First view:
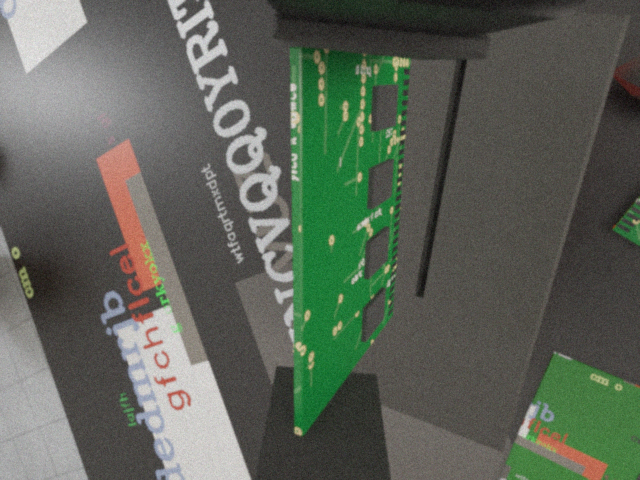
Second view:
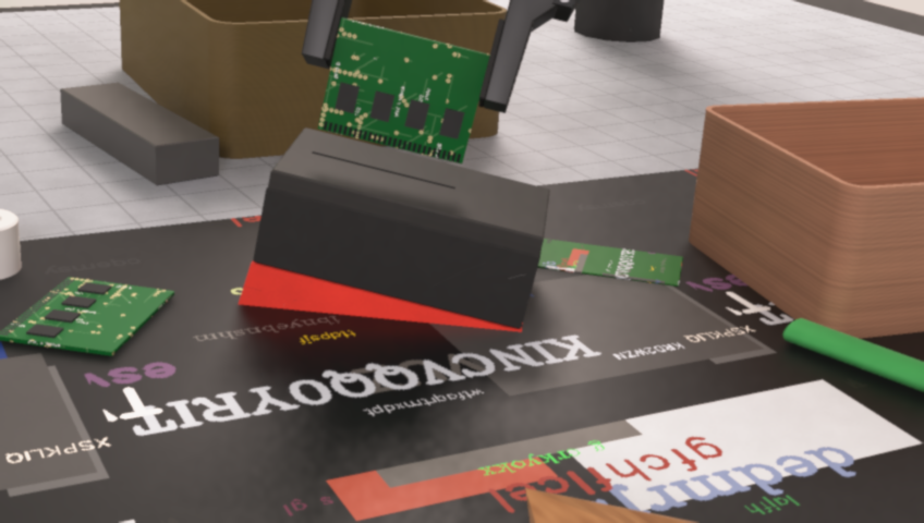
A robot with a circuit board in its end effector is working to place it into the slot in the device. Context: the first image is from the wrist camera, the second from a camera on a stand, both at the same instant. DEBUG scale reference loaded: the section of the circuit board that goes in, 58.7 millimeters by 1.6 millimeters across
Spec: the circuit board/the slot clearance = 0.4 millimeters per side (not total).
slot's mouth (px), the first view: [438, 187]
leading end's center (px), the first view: [397, 197]
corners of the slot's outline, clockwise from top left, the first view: [456, 56], [468, 57], [423, 298], [414, 295]
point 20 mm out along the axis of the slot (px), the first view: [415, 206]
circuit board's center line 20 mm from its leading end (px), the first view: [364, 221]
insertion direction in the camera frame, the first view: [0.44, -0.28, 0.86]
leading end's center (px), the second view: [390, 146]
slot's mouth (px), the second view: [383, 170]
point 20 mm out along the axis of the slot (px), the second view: [393, 123]
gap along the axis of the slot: 12.6 mm
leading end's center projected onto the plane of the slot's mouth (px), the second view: [383, 175]
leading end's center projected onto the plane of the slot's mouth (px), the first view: [413, 187]
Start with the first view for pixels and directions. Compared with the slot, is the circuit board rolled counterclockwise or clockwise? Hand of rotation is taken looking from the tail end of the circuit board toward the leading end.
counterclockwise
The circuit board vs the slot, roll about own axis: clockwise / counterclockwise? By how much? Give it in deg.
4 degrees counterclockwise
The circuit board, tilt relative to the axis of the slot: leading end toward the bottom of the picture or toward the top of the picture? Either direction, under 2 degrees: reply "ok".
ok
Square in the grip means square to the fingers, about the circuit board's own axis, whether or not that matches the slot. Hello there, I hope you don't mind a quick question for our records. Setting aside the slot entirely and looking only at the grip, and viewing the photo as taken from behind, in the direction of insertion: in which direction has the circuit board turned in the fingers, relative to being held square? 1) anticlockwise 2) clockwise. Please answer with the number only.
1
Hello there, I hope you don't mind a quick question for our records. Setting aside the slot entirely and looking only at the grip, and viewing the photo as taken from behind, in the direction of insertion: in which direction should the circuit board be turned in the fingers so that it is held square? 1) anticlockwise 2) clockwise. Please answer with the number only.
2
